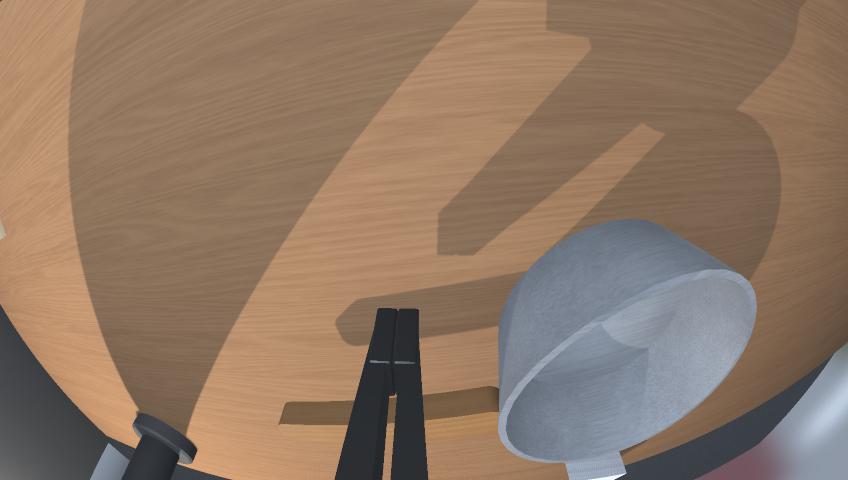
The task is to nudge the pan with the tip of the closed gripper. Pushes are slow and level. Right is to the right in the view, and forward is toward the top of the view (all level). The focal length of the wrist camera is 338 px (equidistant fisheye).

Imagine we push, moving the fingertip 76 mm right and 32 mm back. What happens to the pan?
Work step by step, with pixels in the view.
The push goes from (398, 326) to (560, 369).
In the view, it goes mostly right.
The center of mass is at (603, 344). Projected to the push's height, it's at (610, 357).
The push's line passes below the center of mass.
Pushing right, below the center of mass, turns it counterclockwise.
Answer: It slides, and turns counterclockwise by about 10° (seen from above).
